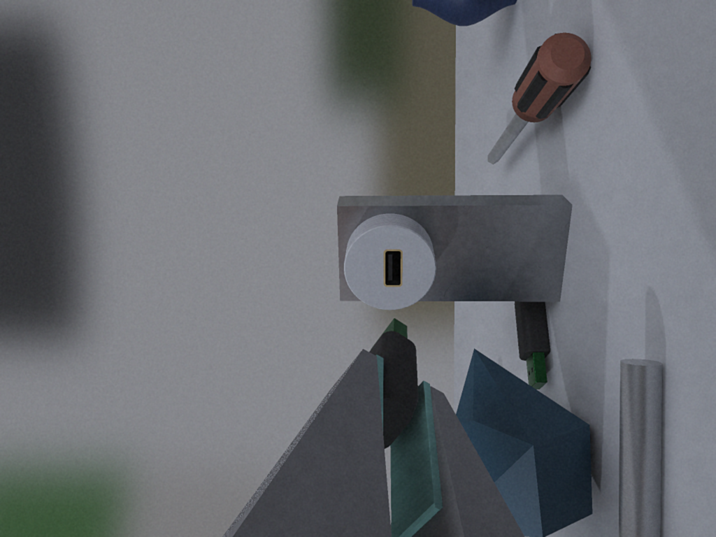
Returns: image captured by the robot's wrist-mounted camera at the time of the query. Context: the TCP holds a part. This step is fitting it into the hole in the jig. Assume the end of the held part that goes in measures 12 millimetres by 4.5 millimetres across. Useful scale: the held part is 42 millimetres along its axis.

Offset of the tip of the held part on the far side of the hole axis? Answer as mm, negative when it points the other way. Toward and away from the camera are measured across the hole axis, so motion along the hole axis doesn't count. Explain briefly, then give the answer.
Leading end at [388, 337], hole at [393, 268]
Gap along the axis ≈ 42.9 mm
Pushed straight in, it lands at [388, 275]
Its miss has a component of 7.3 px away from the camera
Scale that way ≈ 2.68 px/mm
Offset = 7.3 / 2.68 = 2.7 mm
=> 2.7
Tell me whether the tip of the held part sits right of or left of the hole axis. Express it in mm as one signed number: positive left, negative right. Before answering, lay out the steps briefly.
Leading end at [388, 337], hole at [393, 268]
Gap along the axis ≈ 42.9 mm
Pushed straight in, it lands at [388, 275]
Its miss has a component of 5.2 px left
Scale that way ≈ 2.92 px/mm
Offset = 5.2 / 2.92 = 1.8 mm
=> 1.8
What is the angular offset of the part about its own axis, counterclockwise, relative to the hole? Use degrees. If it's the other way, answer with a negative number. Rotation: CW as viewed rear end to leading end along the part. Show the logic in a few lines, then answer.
Across its leading end, its midline runs from [382, 333] to [395, 342]
Matched to the hole, that would run from [380, 337] to [396, 338]
So it's rolled about 34° clockwise
=> -34
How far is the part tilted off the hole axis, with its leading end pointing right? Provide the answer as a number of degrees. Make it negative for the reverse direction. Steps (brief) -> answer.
Leading end at [388, 337]
30 mm back along its center line: [385, 394]
If it were straight, that would be at [389, 402]
The difference has a component of 3.4 px left
At about 4.34 px/mm, that's 3.4 / 4.34 = 0.8 mm
Its rear end leans asin(0.8 / 30) = 2° that way, so its leading end points right
=> 2
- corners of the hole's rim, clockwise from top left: [385, 251], [400, 251], [400, 285], [385, 285]
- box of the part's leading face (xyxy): [370, 317, 407, 358]
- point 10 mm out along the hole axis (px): [393, 280]
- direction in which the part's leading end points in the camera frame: [0.07, -0.32, 0.94]
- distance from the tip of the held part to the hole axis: 3.2 mm
